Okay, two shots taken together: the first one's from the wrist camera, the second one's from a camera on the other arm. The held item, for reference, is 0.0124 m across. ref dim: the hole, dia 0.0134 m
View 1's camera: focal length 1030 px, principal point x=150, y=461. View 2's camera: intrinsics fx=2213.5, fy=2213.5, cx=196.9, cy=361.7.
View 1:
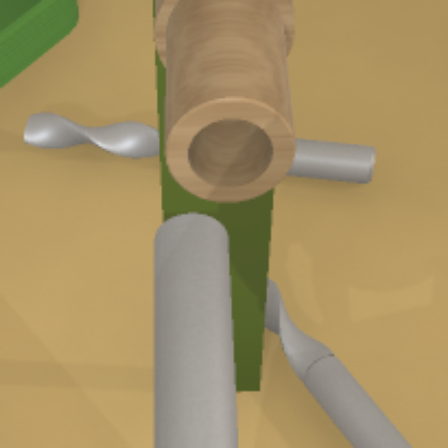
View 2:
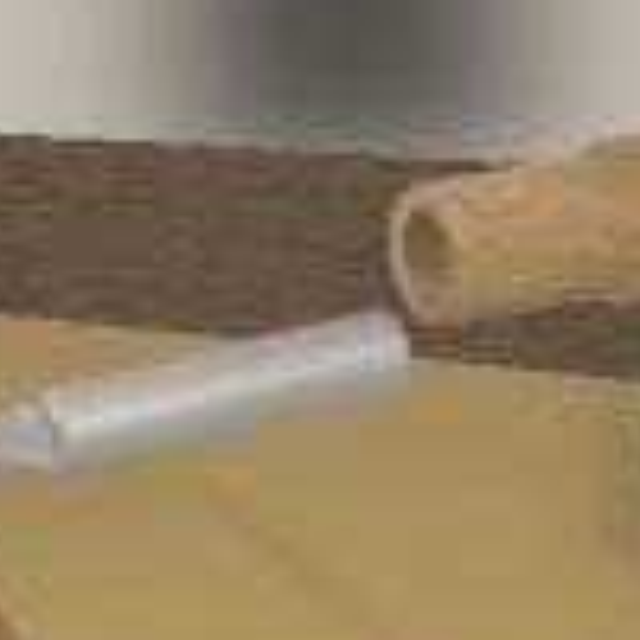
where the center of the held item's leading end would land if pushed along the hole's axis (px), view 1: x=190, y=227
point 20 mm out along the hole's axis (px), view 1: x=234, y=244
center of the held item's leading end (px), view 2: x=393, y=349
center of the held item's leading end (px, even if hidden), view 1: x=191, y=234
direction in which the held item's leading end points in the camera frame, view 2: [0.89, -0.21, 0.39]
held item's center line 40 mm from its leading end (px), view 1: x=195, y=432
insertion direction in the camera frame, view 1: [0.01, -0.83, 0.56]
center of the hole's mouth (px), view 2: x=425, y=255
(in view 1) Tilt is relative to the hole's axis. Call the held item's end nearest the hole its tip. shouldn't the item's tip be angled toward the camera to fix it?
no
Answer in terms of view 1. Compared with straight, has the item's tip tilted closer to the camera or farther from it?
Closer to the camera.
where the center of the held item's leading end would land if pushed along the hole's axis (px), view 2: x=405, y=347
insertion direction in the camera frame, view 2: [0.90, -0.17, 0.40]
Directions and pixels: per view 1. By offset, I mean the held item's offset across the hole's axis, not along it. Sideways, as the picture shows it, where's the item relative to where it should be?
Too far left
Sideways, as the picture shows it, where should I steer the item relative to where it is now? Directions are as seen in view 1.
Further right
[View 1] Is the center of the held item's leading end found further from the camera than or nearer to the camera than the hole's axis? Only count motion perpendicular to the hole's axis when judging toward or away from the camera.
further
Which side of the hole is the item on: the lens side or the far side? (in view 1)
the far side
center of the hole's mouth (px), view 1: x=230, y=154
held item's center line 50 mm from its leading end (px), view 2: x=79, y=427
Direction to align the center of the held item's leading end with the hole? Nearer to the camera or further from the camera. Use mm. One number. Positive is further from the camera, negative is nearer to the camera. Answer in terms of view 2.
-11
